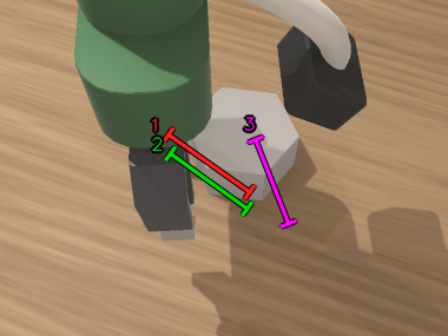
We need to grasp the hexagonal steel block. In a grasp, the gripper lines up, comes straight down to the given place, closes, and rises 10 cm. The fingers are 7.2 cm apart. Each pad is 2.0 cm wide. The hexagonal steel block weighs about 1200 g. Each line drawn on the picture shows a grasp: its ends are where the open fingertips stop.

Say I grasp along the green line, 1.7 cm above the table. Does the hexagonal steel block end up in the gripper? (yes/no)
no
